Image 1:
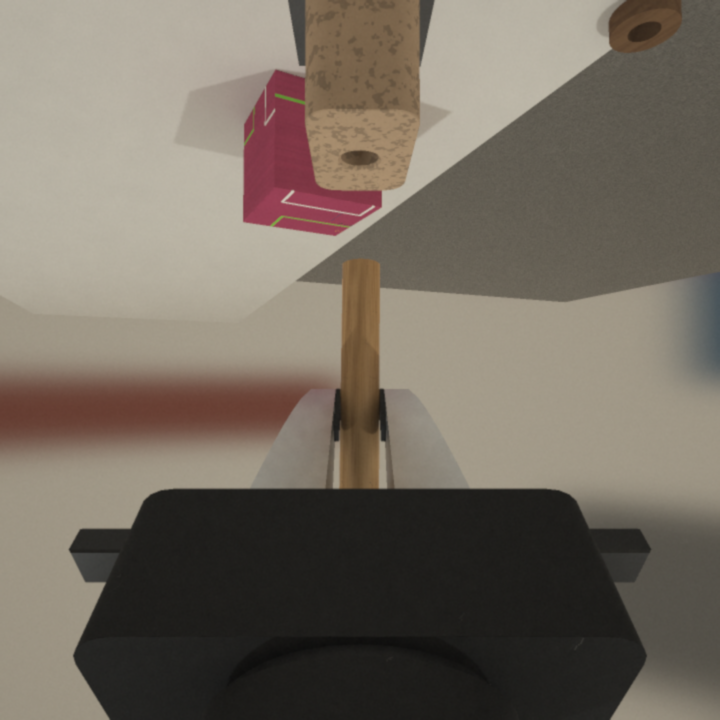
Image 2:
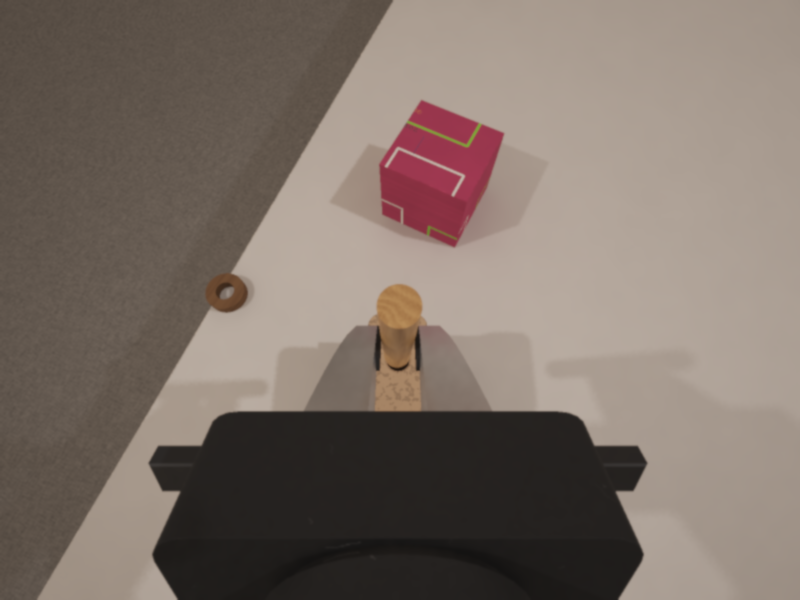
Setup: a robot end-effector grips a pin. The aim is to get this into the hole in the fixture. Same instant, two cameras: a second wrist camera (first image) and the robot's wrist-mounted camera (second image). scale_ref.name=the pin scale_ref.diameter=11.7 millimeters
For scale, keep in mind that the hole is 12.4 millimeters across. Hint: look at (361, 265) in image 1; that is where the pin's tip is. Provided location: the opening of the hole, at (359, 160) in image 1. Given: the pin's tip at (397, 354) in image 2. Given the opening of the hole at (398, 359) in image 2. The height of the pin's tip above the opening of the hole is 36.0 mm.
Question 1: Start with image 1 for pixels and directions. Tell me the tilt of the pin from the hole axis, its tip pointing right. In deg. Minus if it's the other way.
+1

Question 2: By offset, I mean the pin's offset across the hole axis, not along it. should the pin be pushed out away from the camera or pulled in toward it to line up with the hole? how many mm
pushed out away from the camera, 6.0 mm

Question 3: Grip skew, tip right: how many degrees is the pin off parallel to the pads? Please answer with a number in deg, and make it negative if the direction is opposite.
+1

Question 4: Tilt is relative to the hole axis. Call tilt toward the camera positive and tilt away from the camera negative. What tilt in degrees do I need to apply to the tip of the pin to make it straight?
+6°

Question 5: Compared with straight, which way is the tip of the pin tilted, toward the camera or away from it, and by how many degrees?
Away from the camera, 6°
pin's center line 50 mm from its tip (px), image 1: (359, 426)
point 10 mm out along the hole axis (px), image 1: (359, 190)
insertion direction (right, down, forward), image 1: [0.00, -1.00, 0.05]
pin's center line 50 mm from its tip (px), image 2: (398, 333)
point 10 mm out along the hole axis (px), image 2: (398, 354)
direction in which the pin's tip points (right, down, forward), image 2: [-0.01, 0.26, 0.97]
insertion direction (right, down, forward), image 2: [0.00, 0.35, 0.94]
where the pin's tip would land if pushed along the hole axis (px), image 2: (397, 370)
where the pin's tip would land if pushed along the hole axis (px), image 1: (361, 151)
